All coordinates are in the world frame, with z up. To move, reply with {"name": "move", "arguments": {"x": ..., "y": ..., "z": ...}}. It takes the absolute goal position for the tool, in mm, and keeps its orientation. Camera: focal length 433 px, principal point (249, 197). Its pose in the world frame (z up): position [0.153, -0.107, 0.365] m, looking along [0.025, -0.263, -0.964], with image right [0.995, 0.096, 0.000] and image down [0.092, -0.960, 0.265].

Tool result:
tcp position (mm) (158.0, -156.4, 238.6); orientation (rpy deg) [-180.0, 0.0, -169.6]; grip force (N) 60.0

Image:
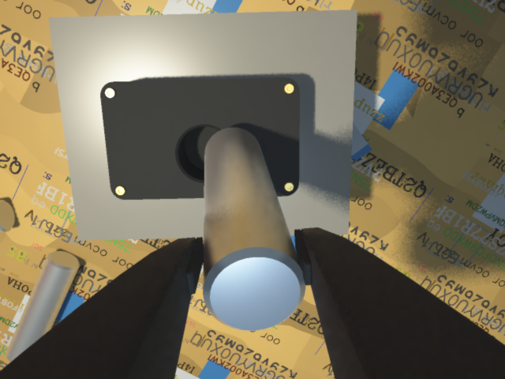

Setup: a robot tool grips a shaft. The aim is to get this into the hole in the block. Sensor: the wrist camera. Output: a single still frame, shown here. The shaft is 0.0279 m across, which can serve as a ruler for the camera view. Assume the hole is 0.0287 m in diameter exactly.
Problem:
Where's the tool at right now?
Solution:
(158.0, -156.4, 238.6)
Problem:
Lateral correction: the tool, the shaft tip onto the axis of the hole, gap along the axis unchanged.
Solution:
{"name": "move", "arguments": {"x": 143.4, "y": -160.2, "z": 238.6}}
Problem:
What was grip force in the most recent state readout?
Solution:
60.0 N
